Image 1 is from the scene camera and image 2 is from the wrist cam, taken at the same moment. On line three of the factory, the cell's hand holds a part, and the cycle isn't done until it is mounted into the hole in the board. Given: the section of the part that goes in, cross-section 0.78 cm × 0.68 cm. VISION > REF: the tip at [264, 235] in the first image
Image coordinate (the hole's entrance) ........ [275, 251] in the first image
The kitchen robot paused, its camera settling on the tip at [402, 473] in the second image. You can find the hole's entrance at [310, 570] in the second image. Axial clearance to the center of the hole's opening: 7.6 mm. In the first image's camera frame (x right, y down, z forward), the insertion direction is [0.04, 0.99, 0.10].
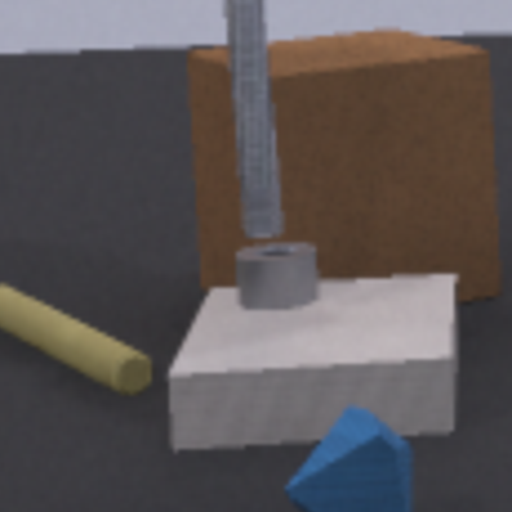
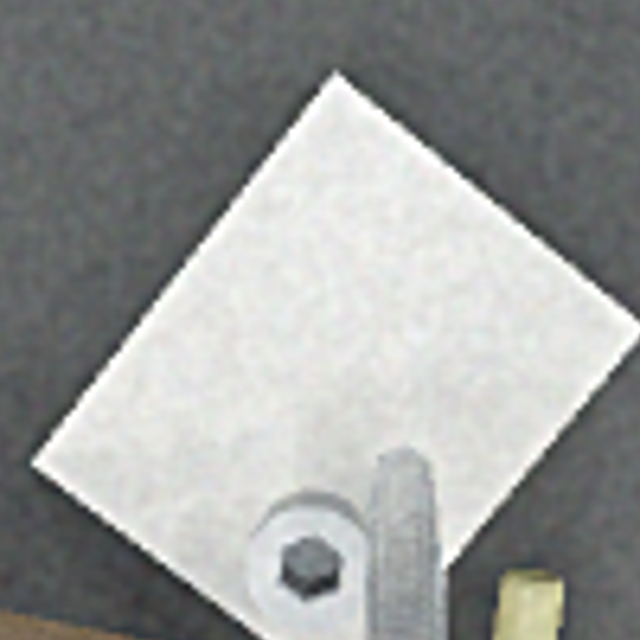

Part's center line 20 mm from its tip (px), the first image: [255, 136]
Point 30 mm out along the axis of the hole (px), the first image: [267, 109]
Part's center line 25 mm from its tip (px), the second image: [403, 535]
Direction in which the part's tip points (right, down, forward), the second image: [0.01, -0.26, 0.97]
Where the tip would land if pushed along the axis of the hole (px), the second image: [401, 460]
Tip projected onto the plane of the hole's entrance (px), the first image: [266, 273]
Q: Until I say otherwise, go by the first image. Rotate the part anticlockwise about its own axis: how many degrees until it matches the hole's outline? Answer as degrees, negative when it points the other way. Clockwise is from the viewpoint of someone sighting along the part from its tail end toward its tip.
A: 0
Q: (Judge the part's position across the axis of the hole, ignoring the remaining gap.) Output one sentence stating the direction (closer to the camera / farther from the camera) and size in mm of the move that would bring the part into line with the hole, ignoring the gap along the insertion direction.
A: Move it 18.6 mm farther from the camera.
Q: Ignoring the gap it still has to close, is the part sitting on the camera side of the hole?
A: Yes
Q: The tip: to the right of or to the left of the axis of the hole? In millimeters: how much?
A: Left, 2.2 mm
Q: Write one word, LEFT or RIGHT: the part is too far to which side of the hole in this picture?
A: LEFT
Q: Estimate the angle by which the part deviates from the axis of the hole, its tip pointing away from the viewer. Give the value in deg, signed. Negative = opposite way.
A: -4
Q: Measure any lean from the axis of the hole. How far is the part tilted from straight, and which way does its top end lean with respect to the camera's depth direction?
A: 4 degrees, top end away from the camera
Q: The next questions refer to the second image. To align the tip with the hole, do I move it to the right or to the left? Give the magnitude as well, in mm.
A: Left, 11.8 mm
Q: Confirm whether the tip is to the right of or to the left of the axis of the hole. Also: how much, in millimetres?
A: Right, 11.8 mm
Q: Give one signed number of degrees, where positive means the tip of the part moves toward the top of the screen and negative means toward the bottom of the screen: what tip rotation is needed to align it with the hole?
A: -4
